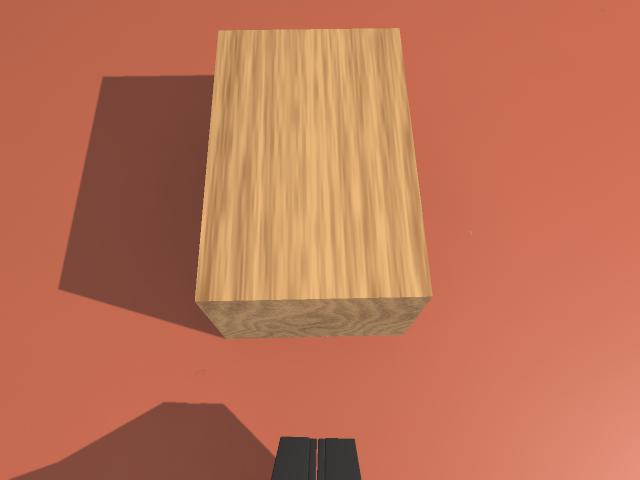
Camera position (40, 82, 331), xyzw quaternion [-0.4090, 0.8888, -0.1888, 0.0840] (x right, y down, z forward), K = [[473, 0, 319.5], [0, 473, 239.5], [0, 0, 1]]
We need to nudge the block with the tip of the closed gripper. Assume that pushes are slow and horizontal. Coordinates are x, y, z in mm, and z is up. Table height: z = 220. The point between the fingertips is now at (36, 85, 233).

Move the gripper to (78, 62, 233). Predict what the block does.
It slides, and turns clockwise by about 10° (seen from above).
